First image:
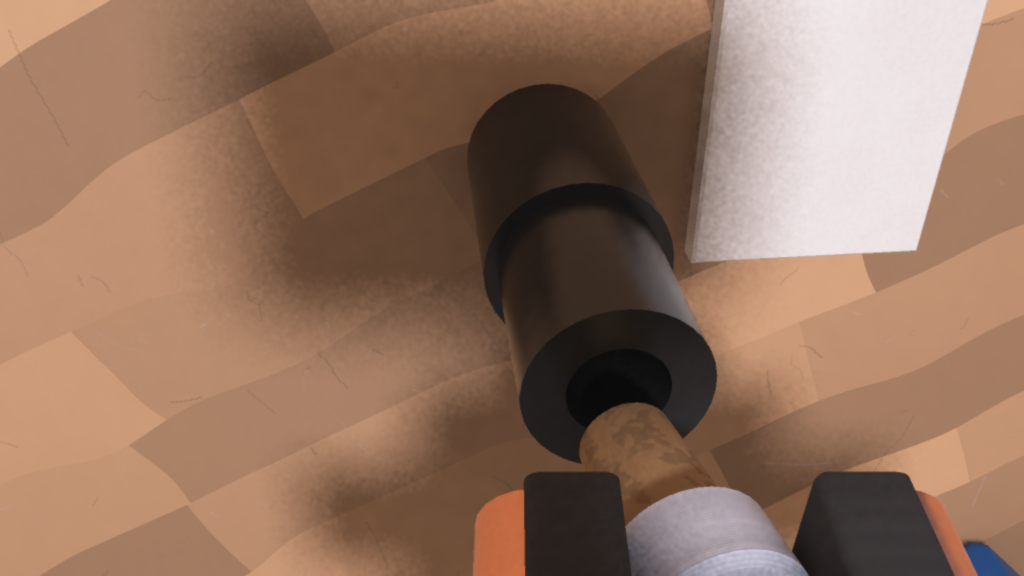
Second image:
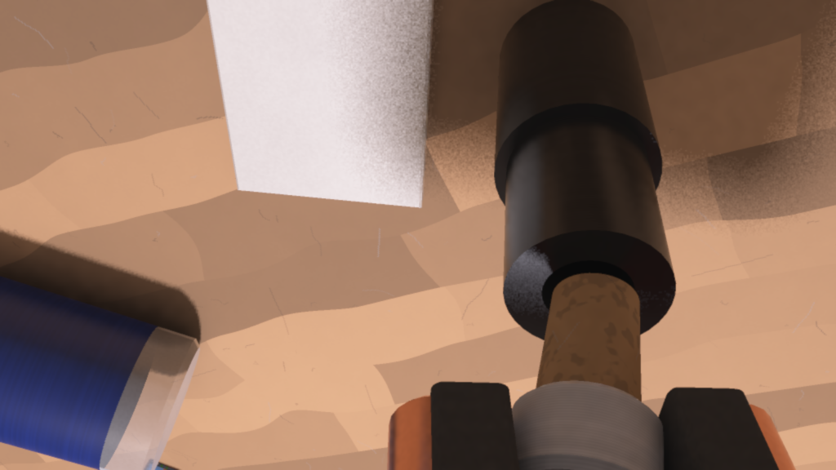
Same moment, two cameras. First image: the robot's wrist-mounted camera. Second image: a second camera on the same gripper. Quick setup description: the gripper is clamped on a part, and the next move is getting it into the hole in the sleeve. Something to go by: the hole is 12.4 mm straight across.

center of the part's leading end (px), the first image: [626, 443]
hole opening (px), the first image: [618, 392]
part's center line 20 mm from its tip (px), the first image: [697, 573]
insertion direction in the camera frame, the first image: [-0.10, -0.54, 0.84]
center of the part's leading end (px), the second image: [595, 301]
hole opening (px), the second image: [587, 293]
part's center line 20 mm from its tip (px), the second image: [583, 442]
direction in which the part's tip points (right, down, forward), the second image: [0.22, -0.71, 0.67]
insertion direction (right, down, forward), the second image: [0.11, -0.66, 0.74]
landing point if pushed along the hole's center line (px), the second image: [592, 275]
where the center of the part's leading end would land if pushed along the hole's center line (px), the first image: [617, 415]
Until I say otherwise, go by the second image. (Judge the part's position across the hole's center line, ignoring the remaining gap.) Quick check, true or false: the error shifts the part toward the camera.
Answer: True
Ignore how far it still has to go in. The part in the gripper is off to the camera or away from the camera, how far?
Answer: To the camera, 3.4 mm.
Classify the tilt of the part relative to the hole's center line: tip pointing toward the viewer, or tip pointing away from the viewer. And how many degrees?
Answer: toward, 3°
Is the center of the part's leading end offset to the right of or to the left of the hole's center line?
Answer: right
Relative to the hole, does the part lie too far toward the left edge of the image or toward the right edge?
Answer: It lies too far toward the right edge.
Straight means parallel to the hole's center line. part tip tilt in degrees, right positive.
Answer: 8
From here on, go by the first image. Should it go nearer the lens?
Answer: Yes
